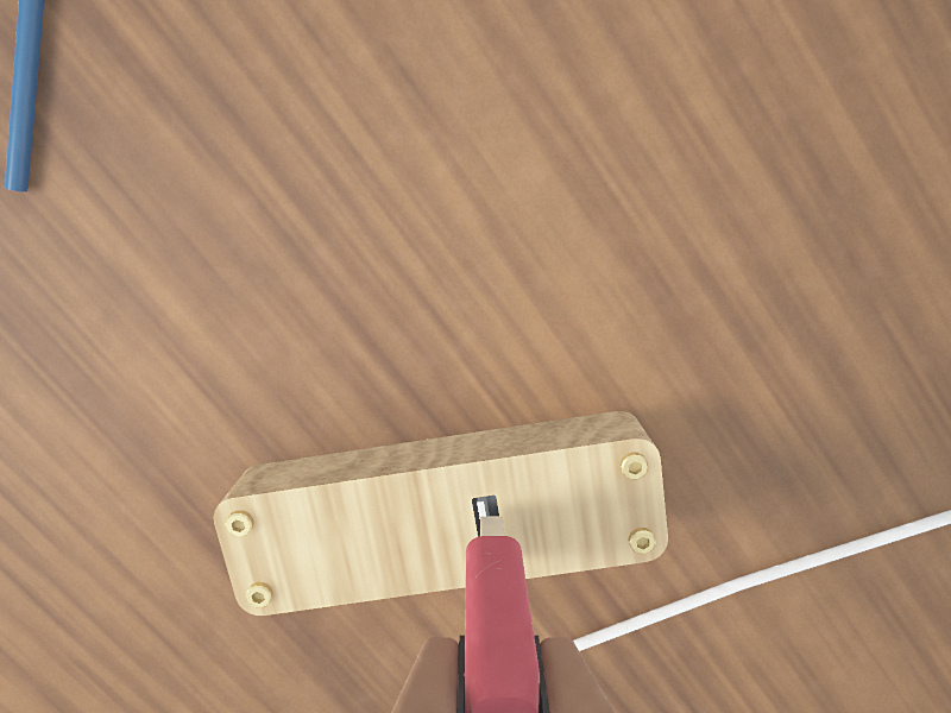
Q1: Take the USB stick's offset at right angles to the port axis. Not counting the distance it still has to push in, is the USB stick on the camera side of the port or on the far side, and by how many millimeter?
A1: On the far side, 2.1 mm.
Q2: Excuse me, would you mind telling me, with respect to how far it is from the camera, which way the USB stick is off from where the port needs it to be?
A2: Too far from the camera
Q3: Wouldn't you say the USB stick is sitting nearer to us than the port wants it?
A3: No
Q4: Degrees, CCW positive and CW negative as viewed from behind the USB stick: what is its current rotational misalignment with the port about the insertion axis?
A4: -9°
